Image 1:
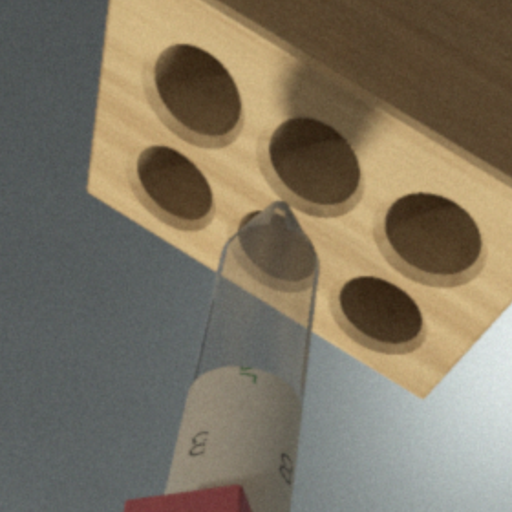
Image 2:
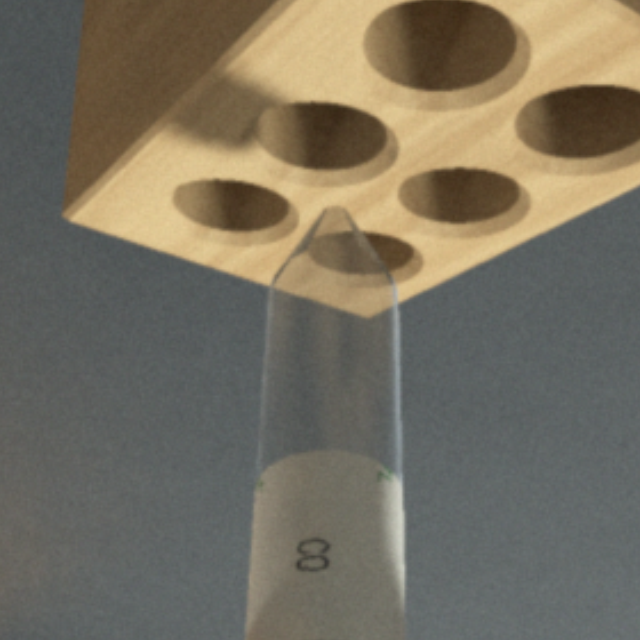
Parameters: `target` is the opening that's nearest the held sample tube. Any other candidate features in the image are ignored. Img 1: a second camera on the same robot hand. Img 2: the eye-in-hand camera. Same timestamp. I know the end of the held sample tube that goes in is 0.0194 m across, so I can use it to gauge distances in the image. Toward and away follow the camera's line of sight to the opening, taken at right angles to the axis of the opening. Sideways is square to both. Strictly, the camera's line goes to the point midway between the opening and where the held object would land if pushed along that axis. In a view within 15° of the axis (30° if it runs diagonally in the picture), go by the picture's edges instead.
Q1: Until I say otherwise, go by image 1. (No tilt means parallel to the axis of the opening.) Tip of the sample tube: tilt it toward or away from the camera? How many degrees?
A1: Toward, 14°
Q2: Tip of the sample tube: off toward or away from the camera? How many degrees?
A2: Away, 14°
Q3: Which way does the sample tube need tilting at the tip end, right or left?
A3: Right
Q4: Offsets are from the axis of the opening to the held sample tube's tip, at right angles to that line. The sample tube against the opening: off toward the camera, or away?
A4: away
